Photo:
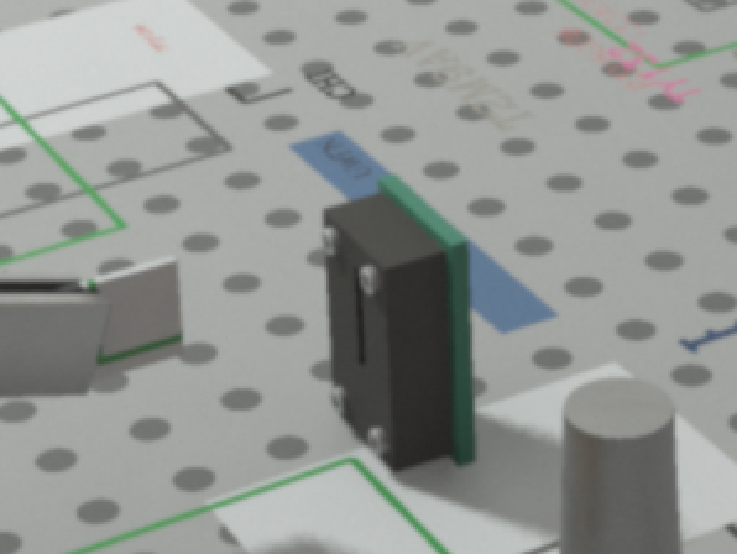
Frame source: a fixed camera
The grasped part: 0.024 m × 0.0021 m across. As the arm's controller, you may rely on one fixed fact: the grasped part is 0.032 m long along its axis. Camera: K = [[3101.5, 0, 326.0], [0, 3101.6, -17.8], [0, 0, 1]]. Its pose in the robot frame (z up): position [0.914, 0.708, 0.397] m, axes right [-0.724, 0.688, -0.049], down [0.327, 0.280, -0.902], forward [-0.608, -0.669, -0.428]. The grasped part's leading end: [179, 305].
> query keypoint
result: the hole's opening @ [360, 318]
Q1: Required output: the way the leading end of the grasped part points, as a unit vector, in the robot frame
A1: [-0.95, 0.30, 0.00]

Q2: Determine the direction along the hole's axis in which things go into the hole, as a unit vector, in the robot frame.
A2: [-0.95, 0.30, 0.00]

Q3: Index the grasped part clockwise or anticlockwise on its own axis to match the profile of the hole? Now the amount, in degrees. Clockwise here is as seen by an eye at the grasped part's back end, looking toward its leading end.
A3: 1 deg anticlockwise

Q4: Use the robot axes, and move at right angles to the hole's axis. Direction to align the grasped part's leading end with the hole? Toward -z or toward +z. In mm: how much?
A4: 13.1 mm -z

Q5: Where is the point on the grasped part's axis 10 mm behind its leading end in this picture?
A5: [136, 317]

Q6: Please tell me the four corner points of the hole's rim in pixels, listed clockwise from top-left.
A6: [354, 265], [361, 272], [366, 370], [359, 363]

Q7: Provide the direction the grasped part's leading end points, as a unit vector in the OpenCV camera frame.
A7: [0.90, -0.23, 0.38]

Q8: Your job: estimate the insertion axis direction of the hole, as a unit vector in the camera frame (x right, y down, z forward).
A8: [0.90, -0.23, 0.38]

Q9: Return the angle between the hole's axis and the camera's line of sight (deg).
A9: 69

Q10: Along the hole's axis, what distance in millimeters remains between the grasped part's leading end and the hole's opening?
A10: 40.3 mm

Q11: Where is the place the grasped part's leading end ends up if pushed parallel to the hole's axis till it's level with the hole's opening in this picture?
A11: [346, 256]
